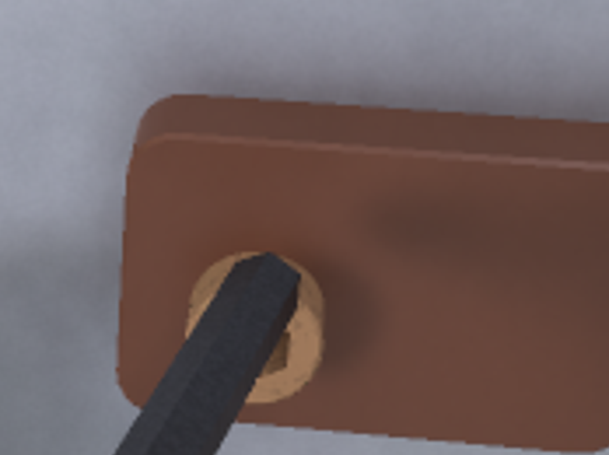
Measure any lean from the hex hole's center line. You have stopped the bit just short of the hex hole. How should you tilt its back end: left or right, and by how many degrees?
Right, 13°
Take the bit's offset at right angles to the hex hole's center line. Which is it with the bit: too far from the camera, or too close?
Too close to the camera, 11.6 mm.
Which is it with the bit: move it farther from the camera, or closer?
Move it farther from the camera, 11.6 mm.
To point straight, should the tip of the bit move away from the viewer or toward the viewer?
away
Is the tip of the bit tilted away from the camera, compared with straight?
No
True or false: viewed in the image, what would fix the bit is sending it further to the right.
False
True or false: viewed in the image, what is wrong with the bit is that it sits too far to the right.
True
